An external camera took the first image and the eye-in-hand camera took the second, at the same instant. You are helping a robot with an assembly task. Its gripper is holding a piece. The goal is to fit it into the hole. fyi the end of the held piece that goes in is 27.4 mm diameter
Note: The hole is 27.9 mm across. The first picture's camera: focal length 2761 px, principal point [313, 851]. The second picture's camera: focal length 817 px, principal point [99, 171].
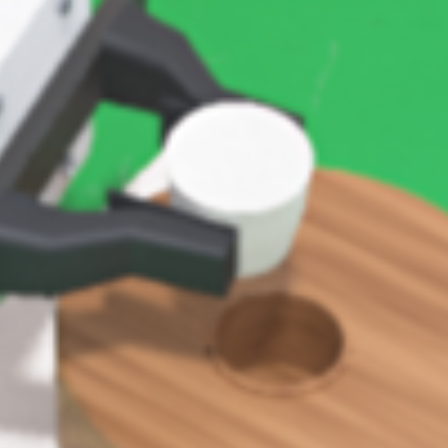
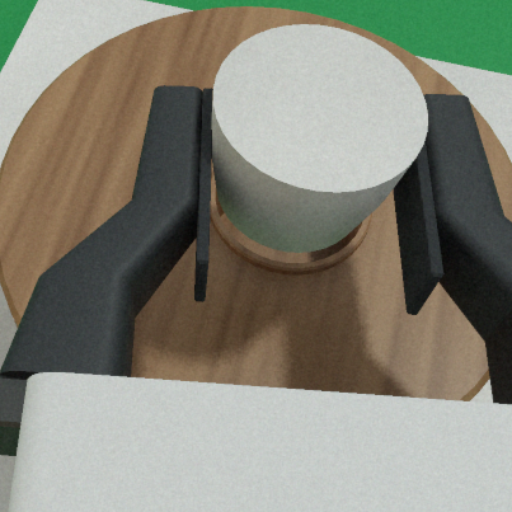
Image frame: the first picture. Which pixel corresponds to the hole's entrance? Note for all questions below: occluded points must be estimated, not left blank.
[279, 338]
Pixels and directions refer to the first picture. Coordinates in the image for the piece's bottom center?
[235, 234]
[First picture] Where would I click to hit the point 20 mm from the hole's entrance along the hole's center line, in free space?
[283, 268]
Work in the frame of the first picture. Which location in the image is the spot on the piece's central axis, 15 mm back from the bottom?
[237, 182]
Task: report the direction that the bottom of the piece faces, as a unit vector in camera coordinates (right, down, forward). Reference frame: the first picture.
[-0.05, 0.51, 0.86]
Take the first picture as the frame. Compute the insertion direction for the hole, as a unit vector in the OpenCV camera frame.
[-0.06, 0.57, 0.82]
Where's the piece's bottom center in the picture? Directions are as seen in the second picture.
[288, 188]
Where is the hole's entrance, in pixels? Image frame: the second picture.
[289, 196]
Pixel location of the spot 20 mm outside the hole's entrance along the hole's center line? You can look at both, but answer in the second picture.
[304, 135]
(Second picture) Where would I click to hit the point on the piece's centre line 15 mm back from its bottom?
[308, 132]
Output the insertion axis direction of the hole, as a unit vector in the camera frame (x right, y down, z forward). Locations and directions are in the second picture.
[0.07, 0.54, 0.84]
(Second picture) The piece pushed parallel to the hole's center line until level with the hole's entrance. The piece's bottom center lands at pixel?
[273, 251]
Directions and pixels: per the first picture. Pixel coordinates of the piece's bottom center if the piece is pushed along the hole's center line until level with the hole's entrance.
[232, 312]
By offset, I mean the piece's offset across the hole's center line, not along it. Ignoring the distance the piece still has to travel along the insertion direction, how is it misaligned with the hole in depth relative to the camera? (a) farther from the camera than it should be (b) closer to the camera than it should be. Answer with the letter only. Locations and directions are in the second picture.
b
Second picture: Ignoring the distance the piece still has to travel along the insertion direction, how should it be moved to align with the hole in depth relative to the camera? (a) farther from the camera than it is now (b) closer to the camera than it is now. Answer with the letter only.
a
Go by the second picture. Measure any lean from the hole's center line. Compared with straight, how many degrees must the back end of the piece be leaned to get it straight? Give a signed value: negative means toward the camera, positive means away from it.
-2°
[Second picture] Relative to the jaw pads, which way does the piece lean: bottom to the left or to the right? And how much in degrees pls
4 deg left
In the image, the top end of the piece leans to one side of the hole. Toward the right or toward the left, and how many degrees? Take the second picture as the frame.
Toward the right, 3°
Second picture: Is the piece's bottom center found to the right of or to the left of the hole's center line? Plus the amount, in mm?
0 mm
